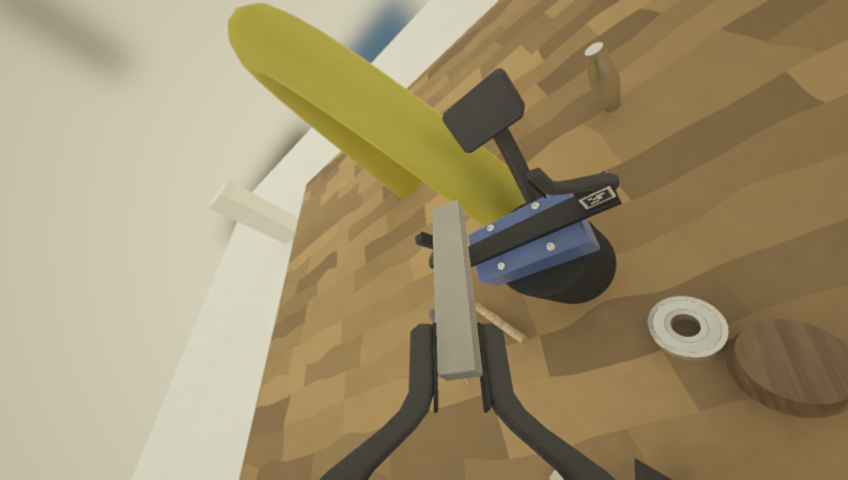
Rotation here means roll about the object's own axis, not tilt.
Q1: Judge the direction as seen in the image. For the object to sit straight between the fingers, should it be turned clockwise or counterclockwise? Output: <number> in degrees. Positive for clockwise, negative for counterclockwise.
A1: +28

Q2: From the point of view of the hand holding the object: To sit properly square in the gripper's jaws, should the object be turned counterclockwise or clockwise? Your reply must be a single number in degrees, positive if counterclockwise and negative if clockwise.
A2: -28

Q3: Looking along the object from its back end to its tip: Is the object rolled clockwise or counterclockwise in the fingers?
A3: Counterclockwise
